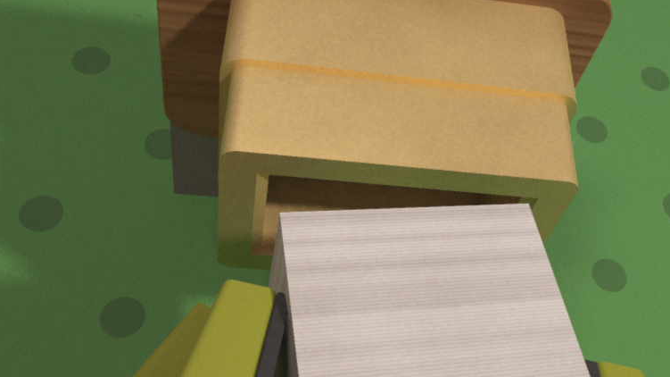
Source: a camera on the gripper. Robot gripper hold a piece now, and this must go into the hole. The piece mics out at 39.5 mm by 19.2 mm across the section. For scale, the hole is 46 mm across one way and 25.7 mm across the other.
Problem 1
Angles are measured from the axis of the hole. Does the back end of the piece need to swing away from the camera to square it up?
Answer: Yes

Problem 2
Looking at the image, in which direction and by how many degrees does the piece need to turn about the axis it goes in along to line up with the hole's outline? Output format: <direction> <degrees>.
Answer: counterclockwise 2

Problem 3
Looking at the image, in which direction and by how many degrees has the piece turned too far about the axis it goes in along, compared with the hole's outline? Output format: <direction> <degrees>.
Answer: clockwise 2

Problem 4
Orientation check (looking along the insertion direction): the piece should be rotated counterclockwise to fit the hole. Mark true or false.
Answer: True

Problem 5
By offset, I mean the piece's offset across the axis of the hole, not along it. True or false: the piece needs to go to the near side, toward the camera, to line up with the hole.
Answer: False

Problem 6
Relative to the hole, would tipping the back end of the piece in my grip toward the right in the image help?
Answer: No

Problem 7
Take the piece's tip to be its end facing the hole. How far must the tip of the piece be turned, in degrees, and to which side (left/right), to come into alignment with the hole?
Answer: 10 degrees, right

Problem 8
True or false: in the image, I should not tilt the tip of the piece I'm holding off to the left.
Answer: True

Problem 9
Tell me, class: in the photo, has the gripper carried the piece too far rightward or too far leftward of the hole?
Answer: It has carried it too far rightward.

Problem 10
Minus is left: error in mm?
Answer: 2 mm
